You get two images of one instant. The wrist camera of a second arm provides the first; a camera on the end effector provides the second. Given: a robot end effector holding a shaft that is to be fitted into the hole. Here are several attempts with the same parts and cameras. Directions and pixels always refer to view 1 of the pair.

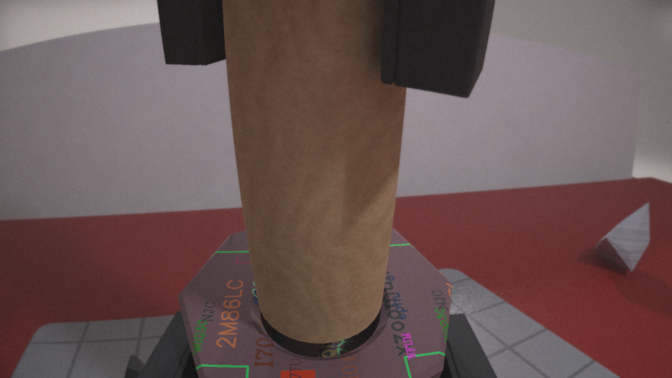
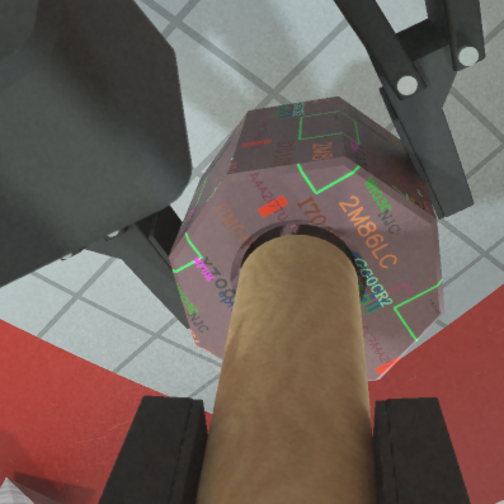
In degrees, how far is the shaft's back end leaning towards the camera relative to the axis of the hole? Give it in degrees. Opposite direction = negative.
0.0
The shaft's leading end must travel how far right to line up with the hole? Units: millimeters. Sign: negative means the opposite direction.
0
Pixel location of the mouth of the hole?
[320, 301]
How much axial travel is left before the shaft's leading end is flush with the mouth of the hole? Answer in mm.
1 mm

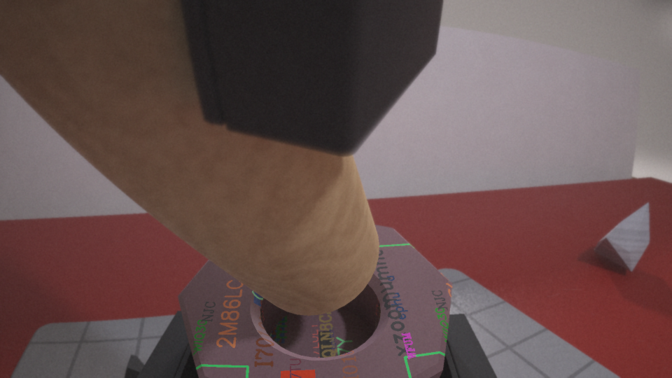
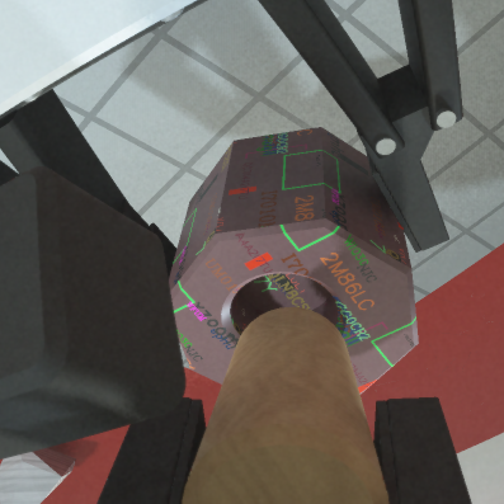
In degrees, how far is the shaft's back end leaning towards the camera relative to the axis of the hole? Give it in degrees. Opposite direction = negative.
26.5
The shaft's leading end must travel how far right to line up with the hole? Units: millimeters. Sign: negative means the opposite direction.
1
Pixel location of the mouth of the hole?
[320, 301]
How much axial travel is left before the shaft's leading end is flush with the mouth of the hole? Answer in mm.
12 mm

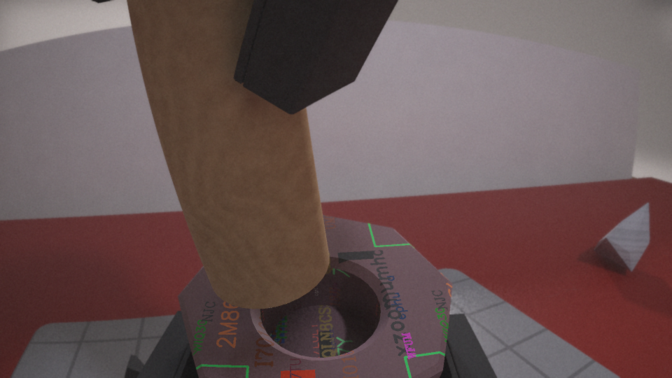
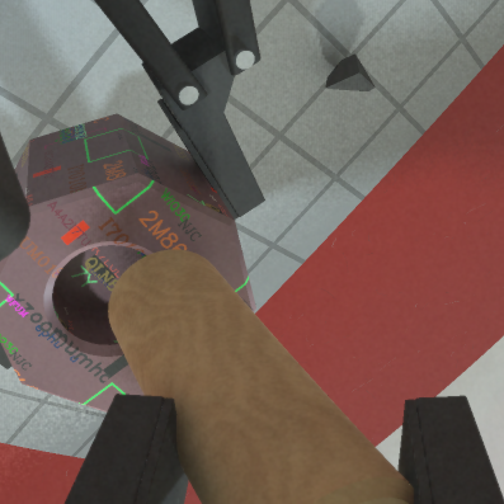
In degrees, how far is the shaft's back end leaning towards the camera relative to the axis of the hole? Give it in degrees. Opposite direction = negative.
-3.4
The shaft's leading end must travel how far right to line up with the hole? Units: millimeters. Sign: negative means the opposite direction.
10
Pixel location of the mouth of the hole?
[320, 301]
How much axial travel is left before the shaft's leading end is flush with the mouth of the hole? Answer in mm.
5 mm
